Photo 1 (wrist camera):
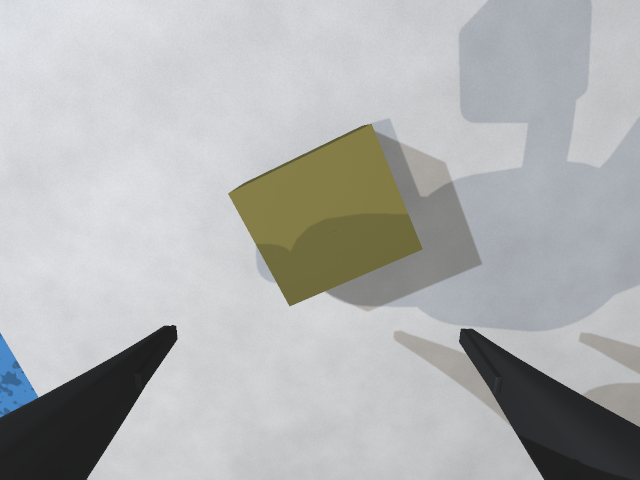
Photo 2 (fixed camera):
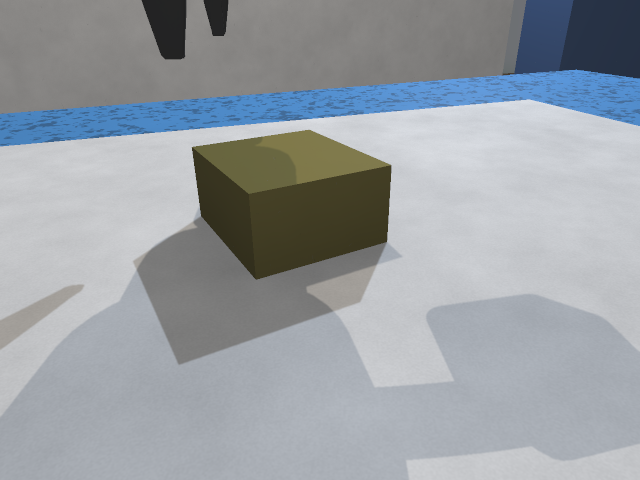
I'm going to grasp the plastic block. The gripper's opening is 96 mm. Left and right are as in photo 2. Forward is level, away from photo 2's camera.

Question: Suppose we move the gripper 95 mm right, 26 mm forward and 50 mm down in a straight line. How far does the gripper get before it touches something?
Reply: All the way
